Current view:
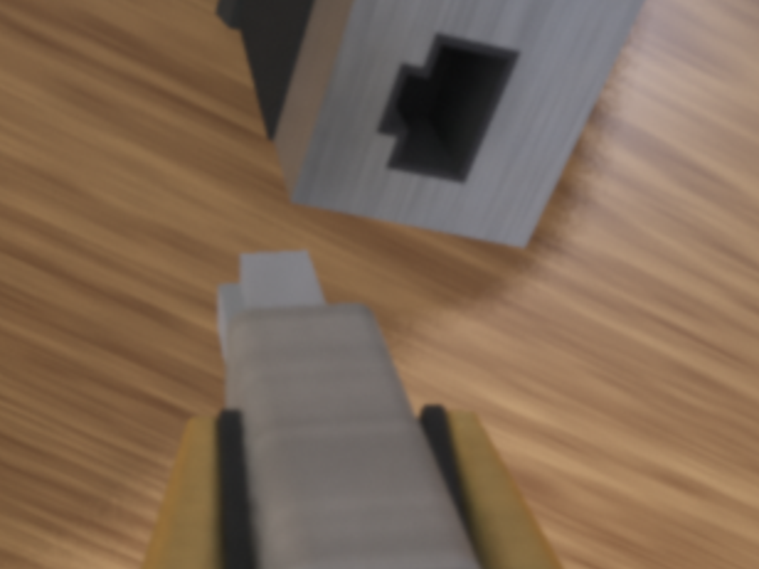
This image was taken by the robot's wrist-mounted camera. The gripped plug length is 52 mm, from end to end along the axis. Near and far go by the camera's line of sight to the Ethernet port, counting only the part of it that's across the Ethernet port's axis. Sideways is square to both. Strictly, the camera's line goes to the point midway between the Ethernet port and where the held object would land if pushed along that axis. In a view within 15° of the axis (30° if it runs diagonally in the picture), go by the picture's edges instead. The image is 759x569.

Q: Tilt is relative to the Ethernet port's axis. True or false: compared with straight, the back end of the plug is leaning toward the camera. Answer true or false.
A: false

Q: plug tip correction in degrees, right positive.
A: 1.9

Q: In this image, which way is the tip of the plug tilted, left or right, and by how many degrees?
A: Left, 1.9 degrees

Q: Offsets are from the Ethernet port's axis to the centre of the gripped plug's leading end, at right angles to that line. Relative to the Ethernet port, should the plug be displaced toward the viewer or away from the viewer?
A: Toward the viewer

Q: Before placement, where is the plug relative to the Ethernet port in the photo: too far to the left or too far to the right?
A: It's too far to the left.

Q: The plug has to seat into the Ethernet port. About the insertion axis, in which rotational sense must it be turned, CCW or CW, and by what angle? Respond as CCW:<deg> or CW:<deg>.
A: CW:13.6

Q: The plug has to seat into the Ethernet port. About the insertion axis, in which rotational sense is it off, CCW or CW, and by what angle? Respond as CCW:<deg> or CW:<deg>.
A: CCW:13.6
